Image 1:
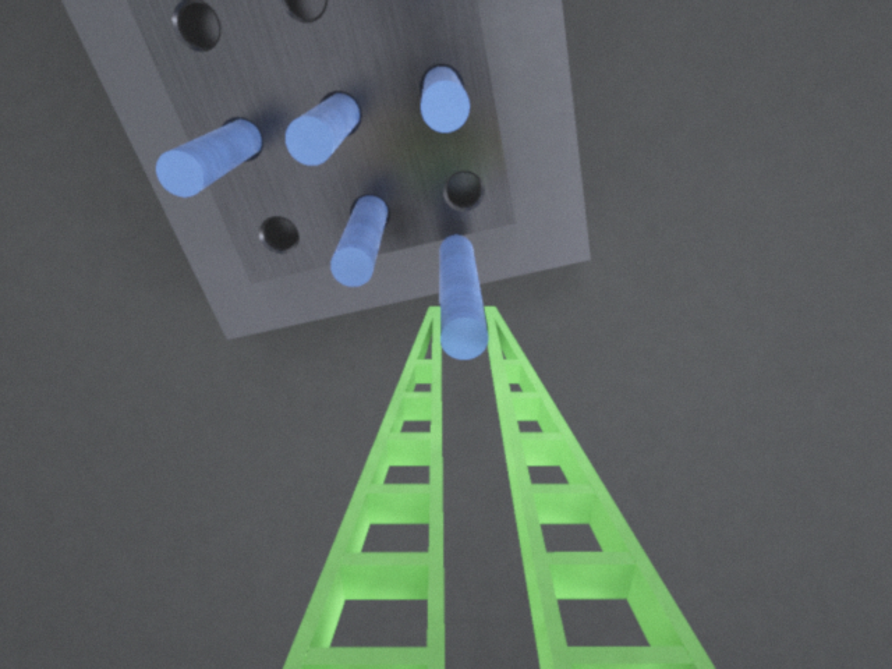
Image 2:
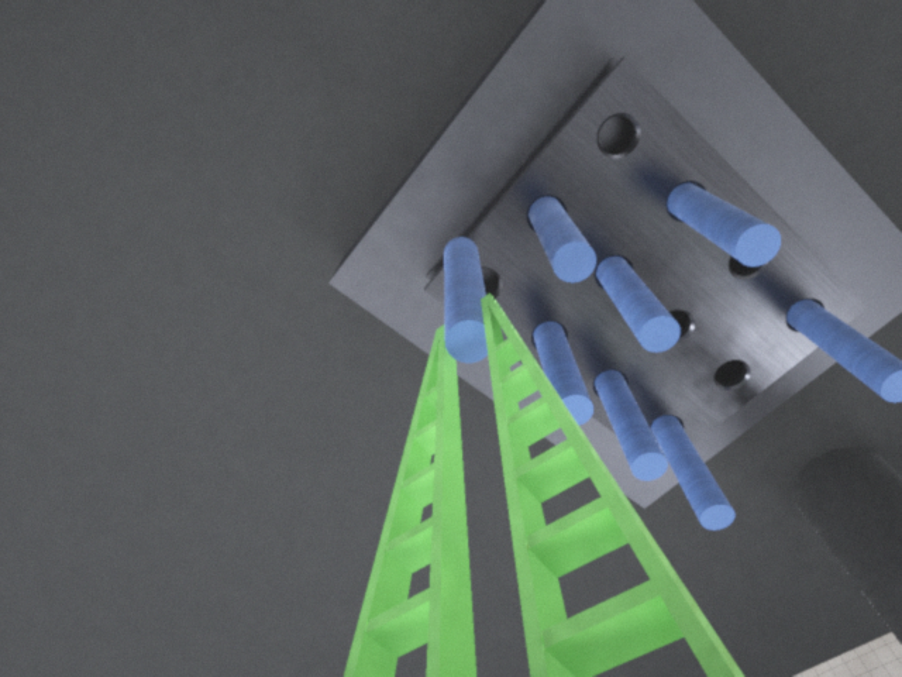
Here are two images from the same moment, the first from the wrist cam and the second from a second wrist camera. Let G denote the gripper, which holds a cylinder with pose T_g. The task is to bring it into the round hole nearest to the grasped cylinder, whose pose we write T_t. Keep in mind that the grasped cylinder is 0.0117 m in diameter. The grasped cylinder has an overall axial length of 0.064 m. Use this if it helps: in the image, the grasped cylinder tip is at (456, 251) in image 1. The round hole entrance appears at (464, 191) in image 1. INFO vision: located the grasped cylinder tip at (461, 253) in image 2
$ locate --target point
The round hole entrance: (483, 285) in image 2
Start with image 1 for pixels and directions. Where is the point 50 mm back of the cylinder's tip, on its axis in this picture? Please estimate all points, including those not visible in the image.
(462, 313)
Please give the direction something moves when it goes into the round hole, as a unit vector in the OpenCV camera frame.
[-0.02, -0.47, 0.88]
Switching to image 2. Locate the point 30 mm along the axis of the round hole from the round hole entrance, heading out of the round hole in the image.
(487, 319)
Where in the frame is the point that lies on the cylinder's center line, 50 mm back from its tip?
(466, 316)
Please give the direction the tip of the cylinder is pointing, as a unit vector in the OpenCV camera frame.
[-0.01, -0.45, 0.89]
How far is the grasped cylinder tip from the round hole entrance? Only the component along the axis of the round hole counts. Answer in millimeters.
11 mm
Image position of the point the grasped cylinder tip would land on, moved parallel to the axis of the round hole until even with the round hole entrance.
(460, 243)
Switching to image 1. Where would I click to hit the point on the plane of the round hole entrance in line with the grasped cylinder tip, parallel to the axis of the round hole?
(454, 240)
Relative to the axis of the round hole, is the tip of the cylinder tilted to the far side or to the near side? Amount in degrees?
far side, 1°
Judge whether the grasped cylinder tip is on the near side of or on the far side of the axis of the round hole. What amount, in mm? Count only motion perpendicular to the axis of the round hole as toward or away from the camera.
far side, 17 mm
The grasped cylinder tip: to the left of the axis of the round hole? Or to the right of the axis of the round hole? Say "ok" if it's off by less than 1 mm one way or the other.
left
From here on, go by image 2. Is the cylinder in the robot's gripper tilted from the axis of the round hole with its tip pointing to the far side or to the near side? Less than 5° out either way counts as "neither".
neither
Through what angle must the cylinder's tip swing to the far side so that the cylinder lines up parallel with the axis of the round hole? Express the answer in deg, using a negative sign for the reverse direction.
1
